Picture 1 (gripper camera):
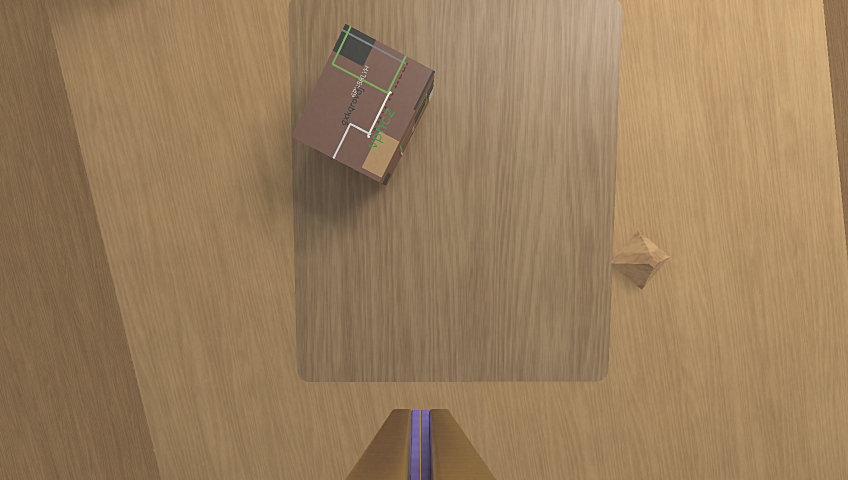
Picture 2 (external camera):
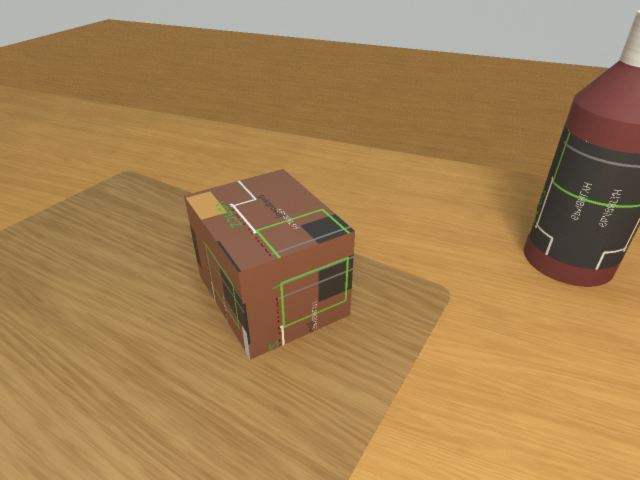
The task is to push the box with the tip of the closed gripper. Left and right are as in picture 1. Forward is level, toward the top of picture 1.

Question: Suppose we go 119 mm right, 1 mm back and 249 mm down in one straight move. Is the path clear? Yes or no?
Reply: No
